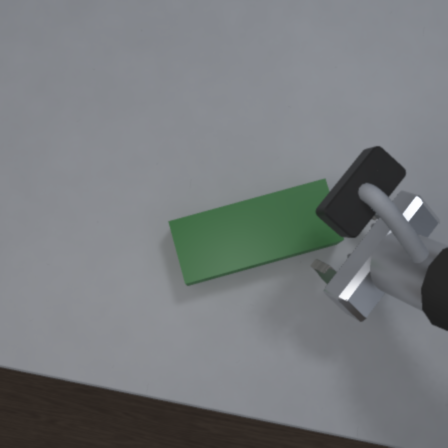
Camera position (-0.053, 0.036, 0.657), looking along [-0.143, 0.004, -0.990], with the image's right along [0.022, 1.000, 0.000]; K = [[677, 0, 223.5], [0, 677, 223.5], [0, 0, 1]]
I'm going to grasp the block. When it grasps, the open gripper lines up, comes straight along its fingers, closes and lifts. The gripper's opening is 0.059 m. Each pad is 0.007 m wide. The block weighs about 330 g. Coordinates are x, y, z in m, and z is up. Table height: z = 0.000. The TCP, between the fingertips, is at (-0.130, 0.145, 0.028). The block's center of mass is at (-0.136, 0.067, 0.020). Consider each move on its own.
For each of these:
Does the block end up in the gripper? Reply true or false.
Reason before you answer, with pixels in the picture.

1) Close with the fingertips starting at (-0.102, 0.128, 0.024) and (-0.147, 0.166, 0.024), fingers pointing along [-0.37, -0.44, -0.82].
Open fingertips: (320, 267) and (358, 218)
Their height above the table: 0.024 m
Way in: clear.
The fingers overlap it by 0.003 m from their tips.
They meet a corner or a slope.
That's too steep for friction to hold.
Answer: false

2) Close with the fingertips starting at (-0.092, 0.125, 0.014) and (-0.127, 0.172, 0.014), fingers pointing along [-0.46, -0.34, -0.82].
Open fingertips: (316, 278) and (364, 240)
Their height above the table: 0.014 m
Way in: clear.
Between the pads: nothing. They close 0.013 m to the side of it.
Answer: false
